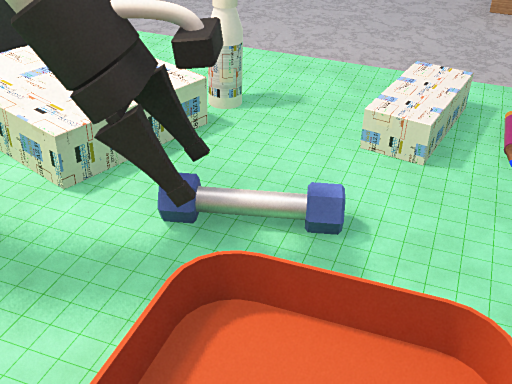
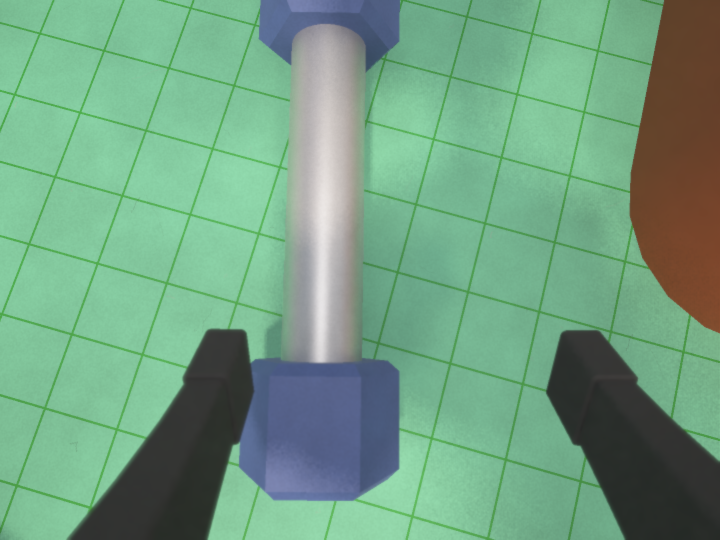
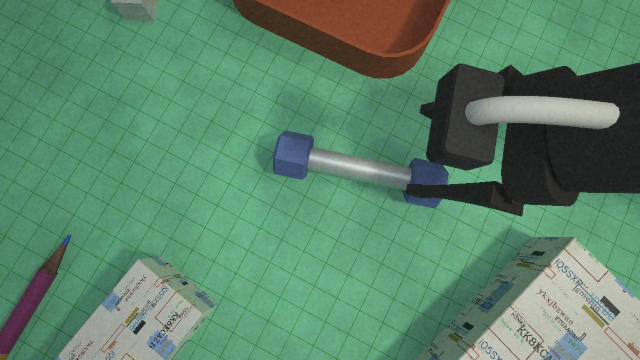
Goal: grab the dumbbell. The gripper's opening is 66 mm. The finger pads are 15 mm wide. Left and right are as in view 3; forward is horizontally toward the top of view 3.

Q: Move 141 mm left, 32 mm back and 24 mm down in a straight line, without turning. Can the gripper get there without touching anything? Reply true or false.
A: false
